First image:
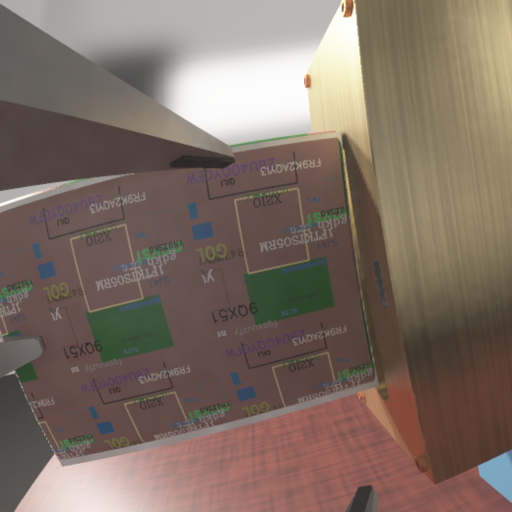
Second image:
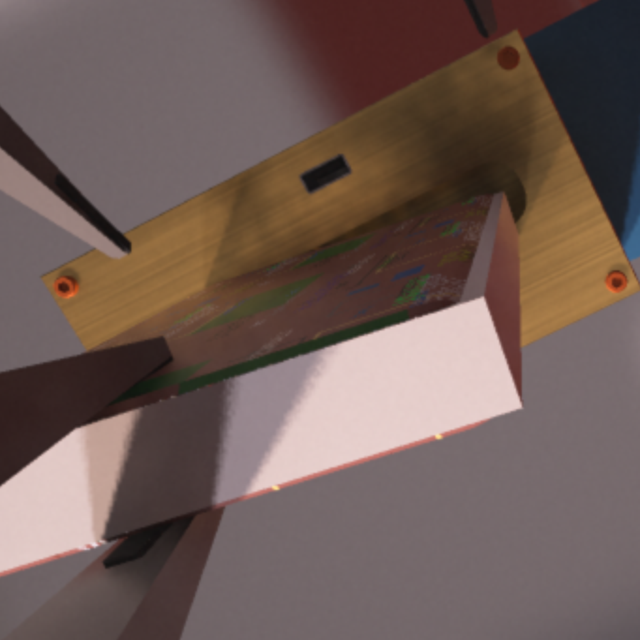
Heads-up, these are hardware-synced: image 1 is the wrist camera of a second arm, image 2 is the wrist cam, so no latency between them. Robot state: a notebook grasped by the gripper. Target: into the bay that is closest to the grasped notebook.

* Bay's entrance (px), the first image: (356, 275)
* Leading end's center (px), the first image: (352, 263)
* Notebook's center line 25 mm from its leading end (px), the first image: (278, 280)
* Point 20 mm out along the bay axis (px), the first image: (297, 288)
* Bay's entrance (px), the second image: (371, 257)
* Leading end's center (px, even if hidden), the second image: (357, 264)
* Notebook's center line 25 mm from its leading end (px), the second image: (335, 283)
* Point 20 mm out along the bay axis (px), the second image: (354, 271)
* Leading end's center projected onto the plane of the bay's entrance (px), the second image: (358, 264)
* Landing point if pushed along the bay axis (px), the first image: (354, 263)
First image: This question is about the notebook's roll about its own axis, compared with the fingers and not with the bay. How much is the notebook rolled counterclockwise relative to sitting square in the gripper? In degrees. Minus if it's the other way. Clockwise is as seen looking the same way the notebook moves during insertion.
0
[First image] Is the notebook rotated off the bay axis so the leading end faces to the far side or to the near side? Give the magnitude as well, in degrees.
1° to the near side
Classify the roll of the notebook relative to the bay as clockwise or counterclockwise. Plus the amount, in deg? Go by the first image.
8° clockwise
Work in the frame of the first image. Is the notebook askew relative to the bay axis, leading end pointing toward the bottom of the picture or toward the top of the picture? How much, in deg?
0°
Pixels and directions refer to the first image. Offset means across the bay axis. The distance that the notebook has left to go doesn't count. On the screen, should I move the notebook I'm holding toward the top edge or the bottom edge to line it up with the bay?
bottom
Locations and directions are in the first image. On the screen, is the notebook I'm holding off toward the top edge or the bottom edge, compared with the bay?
top
